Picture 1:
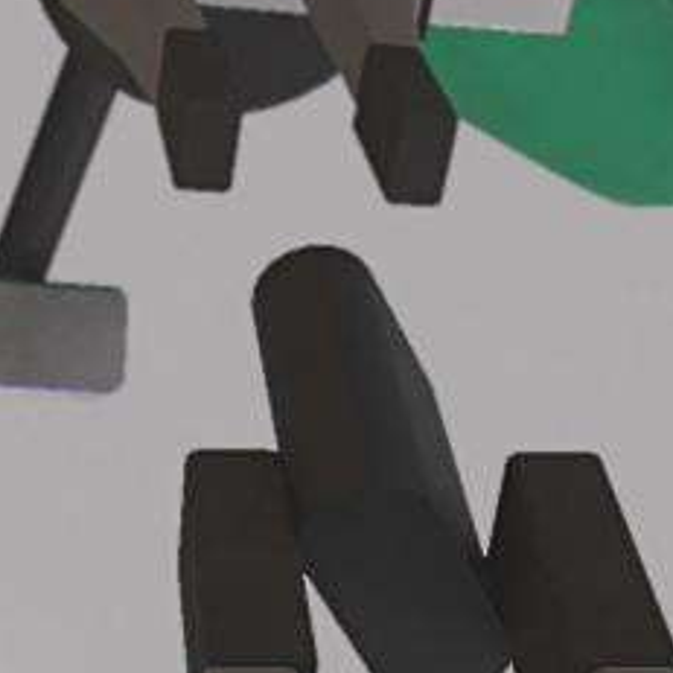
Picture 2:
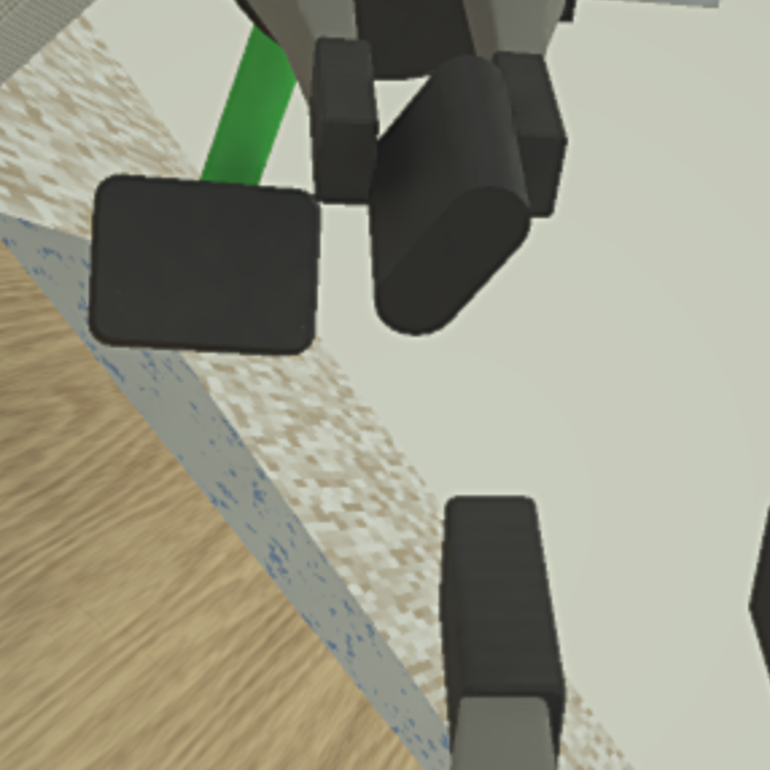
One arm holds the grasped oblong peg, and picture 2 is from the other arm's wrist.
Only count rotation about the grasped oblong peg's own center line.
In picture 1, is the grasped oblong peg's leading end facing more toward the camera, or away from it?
Away
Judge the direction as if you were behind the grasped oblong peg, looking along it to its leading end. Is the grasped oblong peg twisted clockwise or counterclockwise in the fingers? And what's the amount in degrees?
Counterclockwise, 30 degrees
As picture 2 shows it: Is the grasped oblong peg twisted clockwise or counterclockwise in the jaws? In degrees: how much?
Clockwise, 30 degrees
